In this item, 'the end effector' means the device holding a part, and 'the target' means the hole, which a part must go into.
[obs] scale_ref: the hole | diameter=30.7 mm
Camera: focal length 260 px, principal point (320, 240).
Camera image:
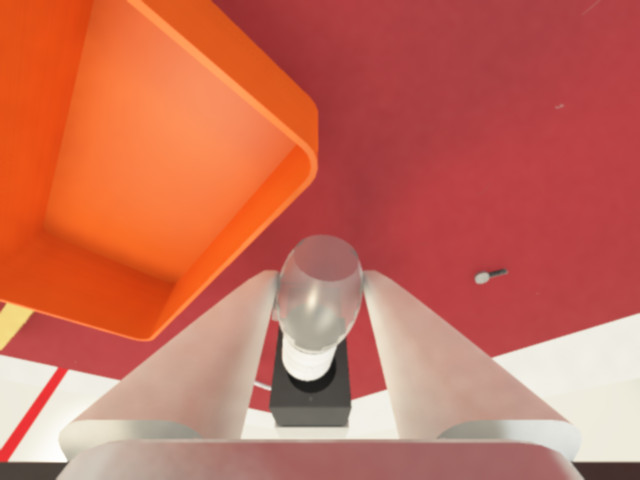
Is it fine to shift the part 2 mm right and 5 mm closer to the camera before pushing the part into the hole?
Not yet. Tilt the part's rear end 7° left, pivoting on its tip. Then make that move, and slide it straight in.
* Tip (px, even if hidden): (307, 355)
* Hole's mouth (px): (311, 365)
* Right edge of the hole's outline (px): (336, 362)
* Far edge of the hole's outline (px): (309, 341)
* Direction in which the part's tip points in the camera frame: [-0.12, 0.75, 0.65]
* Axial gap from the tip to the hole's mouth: 5 mm
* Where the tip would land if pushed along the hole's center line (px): (307, 358)
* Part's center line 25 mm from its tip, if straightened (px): (305, 335)
